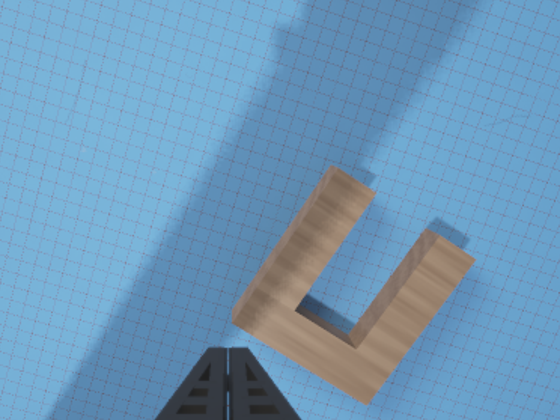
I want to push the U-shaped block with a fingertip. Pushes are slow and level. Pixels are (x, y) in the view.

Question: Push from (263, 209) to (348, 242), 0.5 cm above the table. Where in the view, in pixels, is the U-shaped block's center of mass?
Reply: (342, 295)

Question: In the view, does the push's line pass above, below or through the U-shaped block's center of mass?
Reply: Above it

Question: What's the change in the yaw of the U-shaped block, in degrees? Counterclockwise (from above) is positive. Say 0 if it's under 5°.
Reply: -24
